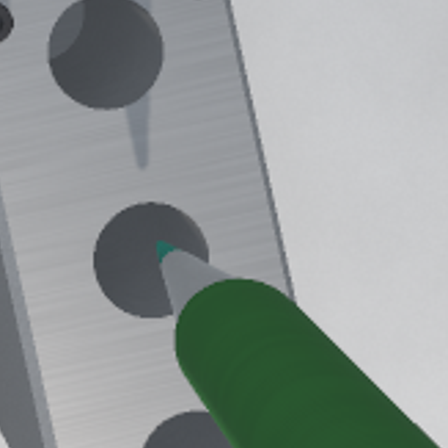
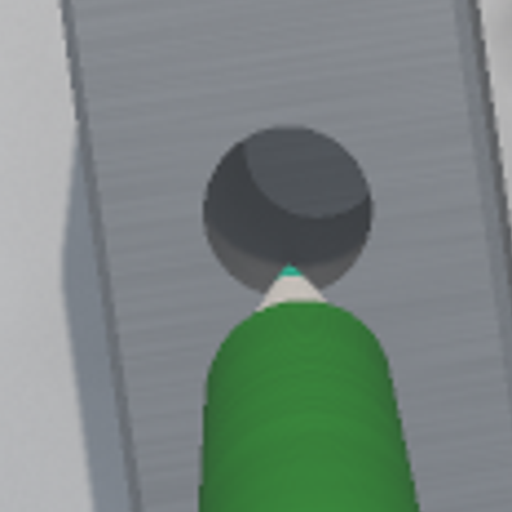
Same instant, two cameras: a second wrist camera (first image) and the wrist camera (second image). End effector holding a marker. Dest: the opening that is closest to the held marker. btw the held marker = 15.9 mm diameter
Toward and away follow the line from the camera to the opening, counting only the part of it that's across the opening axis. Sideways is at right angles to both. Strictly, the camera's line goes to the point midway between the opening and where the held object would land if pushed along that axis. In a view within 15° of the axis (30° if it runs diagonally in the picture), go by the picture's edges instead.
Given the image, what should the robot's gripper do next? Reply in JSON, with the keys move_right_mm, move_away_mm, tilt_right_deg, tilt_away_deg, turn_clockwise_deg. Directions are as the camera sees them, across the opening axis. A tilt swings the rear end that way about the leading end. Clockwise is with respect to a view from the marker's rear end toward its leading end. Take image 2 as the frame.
{"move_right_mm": -2.6, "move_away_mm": -4.0, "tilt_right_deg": -7, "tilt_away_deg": 1, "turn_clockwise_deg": 0}
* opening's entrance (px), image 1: (151, 260)
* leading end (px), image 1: (161, 246)
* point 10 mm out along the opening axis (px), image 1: (179, 286)
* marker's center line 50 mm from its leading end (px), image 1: (292, 404)
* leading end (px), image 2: (289, 273)
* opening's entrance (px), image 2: (287, 211)
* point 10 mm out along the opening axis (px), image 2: (277, 235)
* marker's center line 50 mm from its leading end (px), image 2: (304, 464)
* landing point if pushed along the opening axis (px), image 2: (296, 256)
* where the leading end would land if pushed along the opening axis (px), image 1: (143, 230)
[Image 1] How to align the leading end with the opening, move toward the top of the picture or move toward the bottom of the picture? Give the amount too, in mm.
down, 4.6 mm
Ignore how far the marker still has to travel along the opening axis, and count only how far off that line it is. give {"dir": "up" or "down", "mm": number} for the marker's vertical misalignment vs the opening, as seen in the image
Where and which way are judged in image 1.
{"dir": "up", "mm": 4.6}
